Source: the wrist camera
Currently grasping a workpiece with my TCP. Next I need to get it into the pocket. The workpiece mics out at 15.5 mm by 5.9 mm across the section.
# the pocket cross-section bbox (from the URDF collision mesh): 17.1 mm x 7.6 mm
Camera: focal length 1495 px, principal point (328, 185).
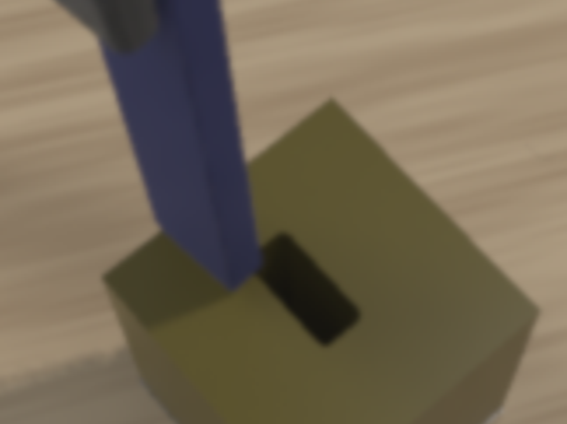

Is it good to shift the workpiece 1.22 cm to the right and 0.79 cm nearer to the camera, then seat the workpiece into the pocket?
No. Twist the workpiece 6° clockwise, as seen from its tail end. Then make that move, and slide it straight in.
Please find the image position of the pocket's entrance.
(303, 288)
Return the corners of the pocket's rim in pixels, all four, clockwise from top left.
(242, 261), (284, 227), (365, 315), (323, 351)
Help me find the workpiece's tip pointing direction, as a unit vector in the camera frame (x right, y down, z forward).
[0.01, 0.39, 0.92]
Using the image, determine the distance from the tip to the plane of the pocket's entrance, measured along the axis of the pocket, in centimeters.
0.15 cm
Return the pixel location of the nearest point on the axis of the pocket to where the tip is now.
(303, 284)
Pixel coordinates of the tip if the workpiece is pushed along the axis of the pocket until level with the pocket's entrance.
(208, 246)
